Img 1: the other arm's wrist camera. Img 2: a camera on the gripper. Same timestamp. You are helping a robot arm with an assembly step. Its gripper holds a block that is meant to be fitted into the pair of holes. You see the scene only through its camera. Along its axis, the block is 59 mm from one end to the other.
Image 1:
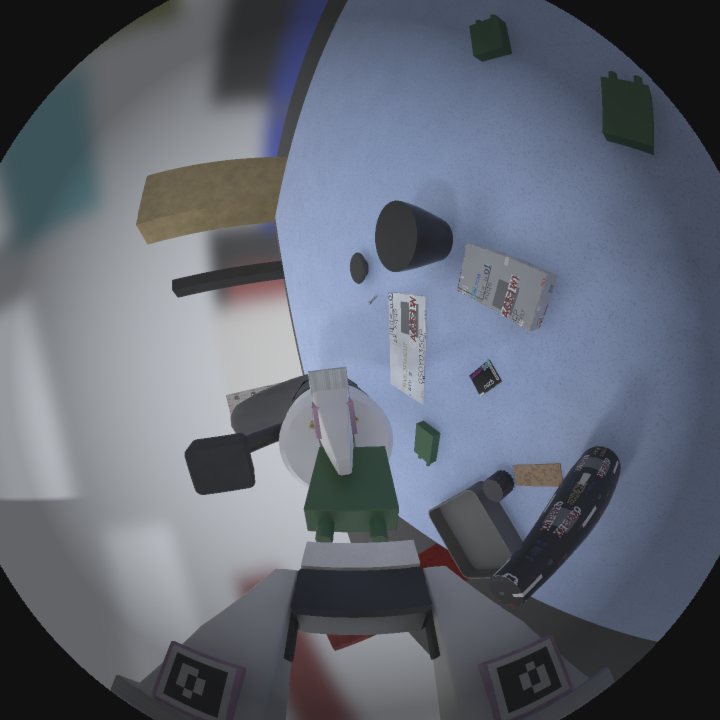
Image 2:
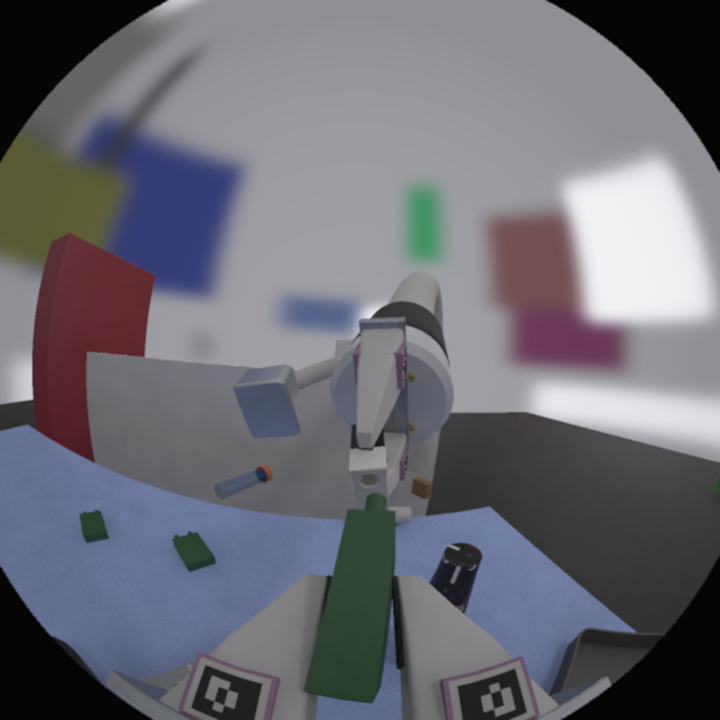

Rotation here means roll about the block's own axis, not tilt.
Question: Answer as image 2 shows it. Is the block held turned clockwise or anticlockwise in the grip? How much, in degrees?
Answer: Anticlockwise, 6°
